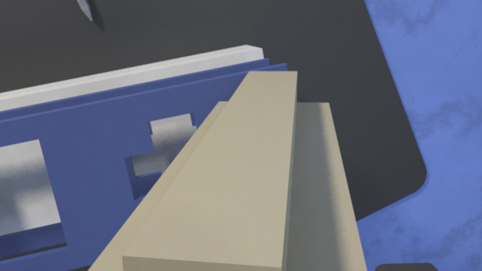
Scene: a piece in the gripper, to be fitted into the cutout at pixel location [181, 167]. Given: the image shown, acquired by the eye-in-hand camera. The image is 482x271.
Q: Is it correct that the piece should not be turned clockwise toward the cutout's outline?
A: Yes
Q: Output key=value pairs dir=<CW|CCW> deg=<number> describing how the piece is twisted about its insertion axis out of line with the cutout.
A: dir=CW deg=9
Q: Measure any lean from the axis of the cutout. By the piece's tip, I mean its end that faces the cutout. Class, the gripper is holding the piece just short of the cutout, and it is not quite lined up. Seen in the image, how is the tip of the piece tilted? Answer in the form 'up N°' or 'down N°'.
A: up 3°
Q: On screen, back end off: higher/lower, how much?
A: Lower, 3°
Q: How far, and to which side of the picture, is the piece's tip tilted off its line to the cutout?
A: 18° to the right
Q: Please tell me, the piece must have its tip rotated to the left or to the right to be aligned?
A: To the left.
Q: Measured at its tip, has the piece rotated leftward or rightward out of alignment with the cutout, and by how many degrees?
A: Rightward, 18°
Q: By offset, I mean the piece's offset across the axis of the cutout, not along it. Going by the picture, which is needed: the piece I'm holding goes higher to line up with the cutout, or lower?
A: lower
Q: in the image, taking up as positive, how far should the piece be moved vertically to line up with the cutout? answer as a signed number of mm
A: -17.3 mm
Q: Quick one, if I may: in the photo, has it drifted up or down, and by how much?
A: Up, 17.3 mm
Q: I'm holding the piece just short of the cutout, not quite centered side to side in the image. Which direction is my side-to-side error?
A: Rightward.
